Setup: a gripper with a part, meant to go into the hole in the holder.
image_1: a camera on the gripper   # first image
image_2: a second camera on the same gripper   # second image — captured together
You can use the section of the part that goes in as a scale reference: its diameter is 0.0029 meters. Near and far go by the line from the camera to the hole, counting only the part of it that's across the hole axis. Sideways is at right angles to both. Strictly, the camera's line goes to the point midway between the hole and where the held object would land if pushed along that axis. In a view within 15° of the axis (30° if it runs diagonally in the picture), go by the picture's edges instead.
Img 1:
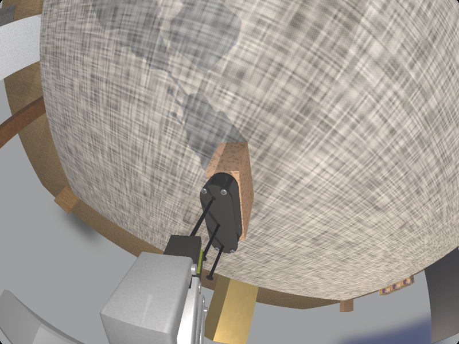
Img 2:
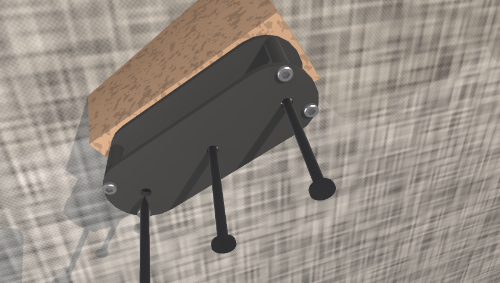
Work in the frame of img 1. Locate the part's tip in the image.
(212, 198)
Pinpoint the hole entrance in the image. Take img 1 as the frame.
(213, 198)
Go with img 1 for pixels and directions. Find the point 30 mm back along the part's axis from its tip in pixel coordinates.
(197, 226)
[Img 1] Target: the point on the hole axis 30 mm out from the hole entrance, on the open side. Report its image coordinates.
(198, 223)
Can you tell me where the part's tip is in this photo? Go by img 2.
(144, 196)
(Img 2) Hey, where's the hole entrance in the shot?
(145, 192)
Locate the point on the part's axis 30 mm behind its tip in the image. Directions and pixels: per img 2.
(144, 270)
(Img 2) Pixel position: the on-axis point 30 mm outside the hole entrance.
(139, 267)
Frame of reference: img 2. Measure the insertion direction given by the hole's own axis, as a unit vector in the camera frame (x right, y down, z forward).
[-0.15, -0.61, 0.78]
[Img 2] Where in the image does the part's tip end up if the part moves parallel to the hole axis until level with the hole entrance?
(144, 193)
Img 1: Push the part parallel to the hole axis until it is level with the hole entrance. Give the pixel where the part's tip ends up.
(213, 197)
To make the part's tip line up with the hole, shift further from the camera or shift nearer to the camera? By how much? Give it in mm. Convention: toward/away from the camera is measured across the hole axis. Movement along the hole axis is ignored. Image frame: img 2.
0 mm
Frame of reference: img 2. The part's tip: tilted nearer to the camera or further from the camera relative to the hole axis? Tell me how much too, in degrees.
further, 3°
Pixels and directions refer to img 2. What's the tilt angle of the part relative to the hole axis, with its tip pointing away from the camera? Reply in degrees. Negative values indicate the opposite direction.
3
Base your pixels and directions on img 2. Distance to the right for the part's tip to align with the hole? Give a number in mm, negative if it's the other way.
0
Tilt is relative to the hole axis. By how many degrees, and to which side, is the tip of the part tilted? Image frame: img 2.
3° to the left
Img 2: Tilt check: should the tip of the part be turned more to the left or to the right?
right
